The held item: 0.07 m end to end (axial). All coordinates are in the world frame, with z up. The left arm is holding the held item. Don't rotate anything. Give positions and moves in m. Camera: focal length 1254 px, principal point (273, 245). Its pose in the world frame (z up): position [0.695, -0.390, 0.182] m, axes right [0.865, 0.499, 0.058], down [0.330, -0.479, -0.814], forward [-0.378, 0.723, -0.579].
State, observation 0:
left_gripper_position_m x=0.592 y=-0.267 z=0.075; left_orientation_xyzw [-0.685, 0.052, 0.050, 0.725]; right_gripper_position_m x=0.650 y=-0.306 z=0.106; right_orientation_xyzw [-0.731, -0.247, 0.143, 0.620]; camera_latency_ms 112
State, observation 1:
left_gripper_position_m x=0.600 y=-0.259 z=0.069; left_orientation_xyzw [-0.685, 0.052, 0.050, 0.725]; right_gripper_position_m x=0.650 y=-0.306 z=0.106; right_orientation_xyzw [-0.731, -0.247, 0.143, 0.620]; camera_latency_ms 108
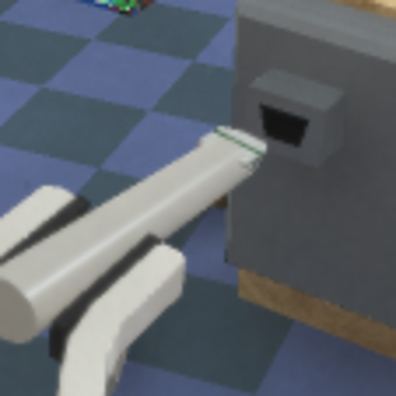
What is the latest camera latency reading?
108 ms

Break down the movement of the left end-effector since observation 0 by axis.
x=0.008 y=0.008 z=-0.006

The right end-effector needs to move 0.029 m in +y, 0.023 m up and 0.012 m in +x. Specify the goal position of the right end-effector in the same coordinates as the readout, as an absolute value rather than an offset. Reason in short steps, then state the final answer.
Now at x=0.650 y=-0.306 z=0.106
Move by x=0.012 y=0.029 z=0.023
x: 0.650 + 0.012 = 0.662
y: -0.306 + 0.029 = -0.277
z: 0.106 + 0.023 = 0.129
So: x=0.662 y=-0.277 z=0.129

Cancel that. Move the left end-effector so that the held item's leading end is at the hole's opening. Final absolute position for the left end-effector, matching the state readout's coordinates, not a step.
x=0.600 y=-0.248 z=0.067
